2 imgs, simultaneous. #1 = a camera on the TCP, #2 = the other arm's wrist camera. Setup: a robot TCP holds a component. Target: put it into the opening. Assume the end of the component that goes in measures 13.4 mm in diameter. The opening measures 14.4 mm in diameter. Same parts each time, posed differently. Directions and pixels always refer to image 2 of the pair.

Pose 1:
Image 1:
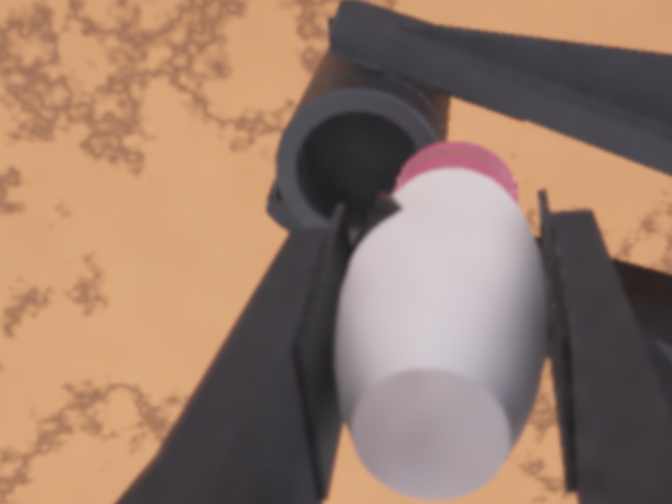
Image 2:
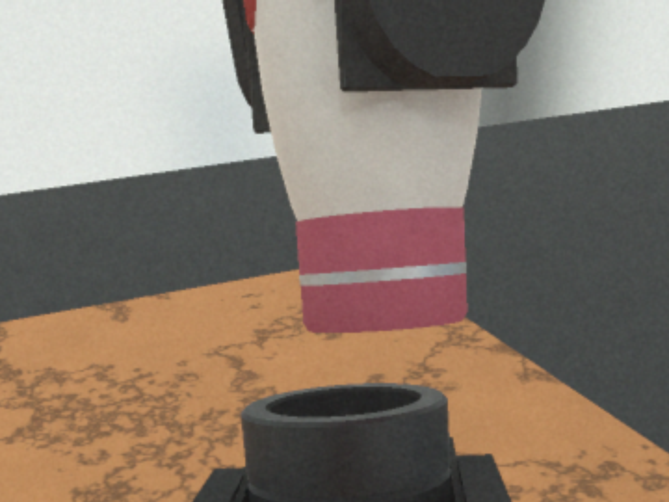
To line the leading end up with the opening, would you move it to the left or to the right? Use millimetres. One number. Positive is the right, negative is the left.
-4.2
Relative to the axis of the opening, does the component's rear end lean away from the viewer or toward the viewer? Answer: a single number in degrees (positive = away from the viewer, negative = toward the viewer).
+2
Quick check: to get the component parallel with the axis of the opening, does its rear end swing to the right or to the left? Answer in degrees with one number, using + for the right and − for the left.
0
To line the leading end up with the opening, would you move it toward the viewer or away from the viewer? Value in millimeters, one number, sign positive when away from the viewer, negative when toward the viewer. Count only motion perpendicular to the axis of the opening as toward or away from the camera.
+10.7
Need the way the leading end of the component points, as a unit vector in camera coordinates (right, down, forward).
[0.08, 0.97, 0.21]

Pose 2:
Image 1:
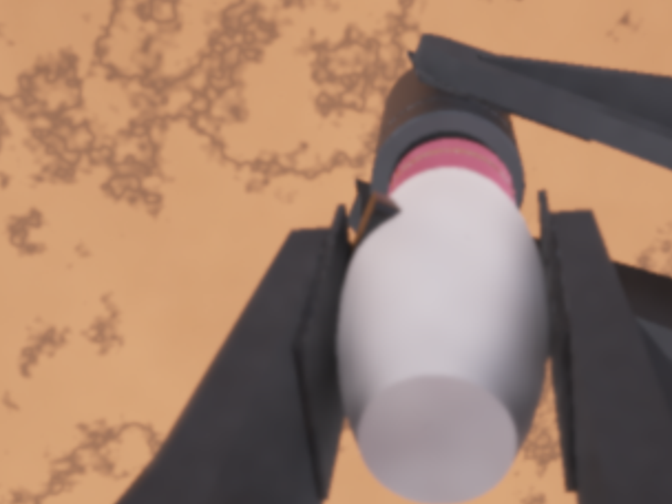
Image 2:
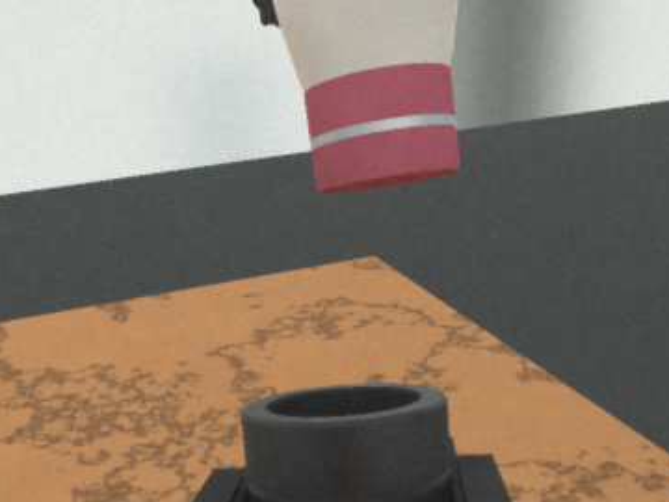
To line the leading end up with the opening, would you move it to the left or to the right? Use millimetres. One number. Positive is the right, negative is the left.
-5.6
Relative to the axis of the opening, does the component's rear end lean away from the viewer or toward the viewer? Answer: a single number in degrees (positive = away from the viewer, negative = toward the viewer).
+1
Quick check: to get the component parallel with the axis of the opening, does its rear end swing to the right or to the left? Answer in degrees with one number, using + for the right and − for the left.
+3
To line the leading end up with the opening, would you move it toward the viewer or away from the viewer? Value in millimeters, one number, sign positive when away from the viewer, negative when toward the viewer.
-1.9
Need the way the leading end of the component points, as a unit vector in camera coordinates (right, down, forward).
[0.15, 0.97, 0.21]
